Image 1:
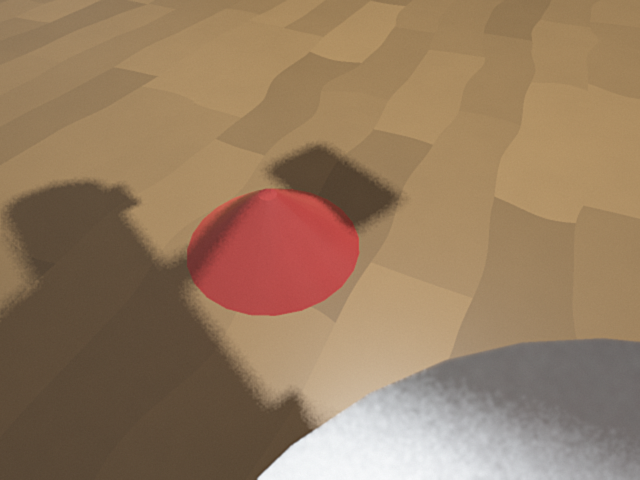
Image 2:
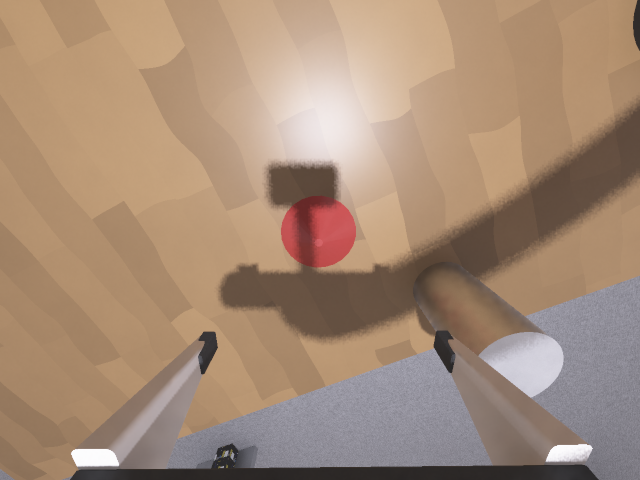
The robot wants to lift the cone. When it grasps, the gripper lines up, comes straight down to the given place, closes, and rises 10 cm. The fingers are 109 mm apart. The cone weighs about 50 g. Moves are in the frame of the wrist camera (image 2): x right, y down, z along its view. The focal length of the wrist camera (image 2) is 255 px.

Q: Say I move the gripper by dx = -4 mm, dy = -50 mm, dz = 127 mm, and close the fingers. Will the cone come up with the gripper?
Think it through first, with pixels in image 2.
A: Open fingertips: (264, 239) and (373, 239)
Their height above the table: 18 mm
Way in: clear.
The fingers overlap it by 12 mm from their tips.
They meet a corner or a slope.
That's too steep for friction to hold.
Answer: No
